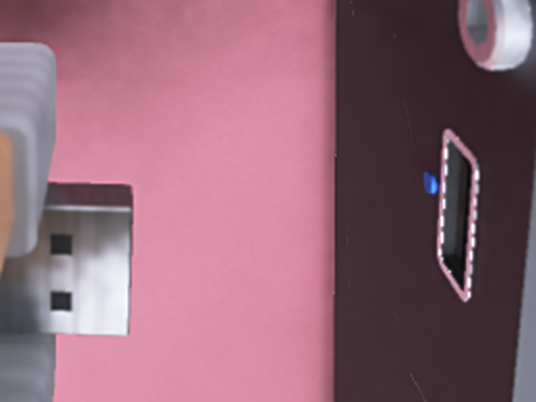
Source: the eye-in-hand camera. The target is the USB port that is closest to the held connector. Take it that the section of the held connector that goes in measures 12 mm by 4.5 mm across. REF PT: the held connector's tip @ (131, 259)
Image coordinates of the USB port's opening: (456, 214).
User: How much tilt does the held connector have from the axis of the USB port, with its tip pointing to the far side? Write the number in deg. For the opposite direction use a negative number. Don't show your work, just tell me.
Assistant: +2
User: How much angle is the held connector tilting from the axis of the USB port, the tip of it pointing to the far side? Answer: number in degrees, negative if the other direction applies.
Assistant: +2
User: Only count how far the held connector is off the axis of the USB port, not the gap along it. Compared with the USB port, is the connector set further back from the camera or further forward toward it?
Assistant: Further forward
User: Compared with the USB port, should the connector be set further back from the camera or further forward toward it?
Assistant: Further back
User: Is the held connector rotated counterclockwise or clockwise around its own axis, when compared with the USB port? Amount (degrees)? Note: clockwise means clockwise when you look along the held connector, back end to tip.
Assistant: 3° counterclockwise
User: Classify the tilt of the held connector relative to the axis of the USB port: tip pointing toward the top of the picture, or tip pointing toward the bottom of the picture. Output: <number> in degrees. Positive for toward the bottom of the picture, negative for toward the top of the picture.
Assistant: +5
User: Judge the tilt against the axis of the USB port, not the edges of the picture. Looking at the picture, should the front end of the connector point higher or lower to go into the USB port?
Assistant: higher
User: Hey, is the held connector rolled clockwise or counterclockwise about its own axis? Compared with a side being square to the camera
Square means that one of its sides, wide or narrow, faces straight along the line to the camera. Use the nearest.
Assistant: clockwise
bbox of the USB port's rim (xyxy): [440, 135, 473, 294]
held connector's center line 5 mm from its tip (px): (72, 258)
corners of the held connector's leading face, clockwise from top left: (132, 182), (133, 209), (129, 338), (129, 304)
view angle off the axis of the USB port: 70°
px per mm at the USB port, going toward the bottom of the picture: 12.1
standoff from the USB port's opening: 28 mm
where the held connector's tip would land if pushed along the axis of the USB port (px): (470, 236)
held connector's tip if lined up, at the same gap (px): (130, 237)
